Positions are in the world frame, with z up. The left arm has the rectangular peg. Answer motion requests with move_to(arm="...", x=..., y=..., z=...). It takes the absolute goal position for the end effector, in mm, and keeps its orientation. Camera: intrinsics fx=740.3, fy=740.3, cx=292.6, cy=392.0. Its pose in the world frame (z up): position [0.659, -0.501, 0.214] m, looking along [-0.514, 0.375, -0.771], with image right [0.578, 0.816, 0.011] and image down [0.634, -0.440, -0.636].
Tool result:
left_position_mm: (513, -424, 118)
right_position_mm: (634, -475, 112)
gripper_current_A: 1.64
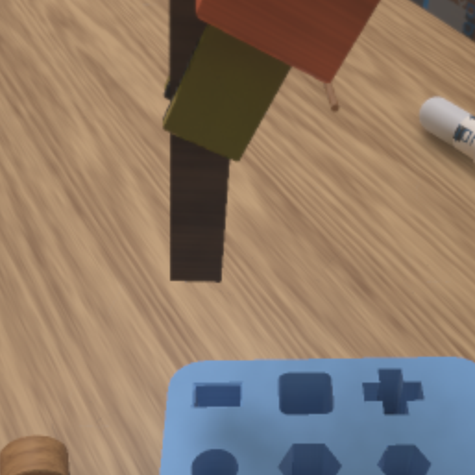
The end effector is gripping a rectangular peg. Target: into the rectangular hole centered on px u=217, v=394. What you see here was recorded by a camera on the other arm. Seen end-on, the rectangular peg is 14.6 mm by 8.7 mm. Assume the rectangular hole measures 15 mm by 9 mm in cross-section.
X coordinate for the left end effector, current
513 mm

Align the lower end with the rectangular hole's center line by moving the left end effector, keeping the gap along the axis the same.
move_to(arm="left", x=524, y=-427, z=118)

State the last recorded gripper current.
1.64 A
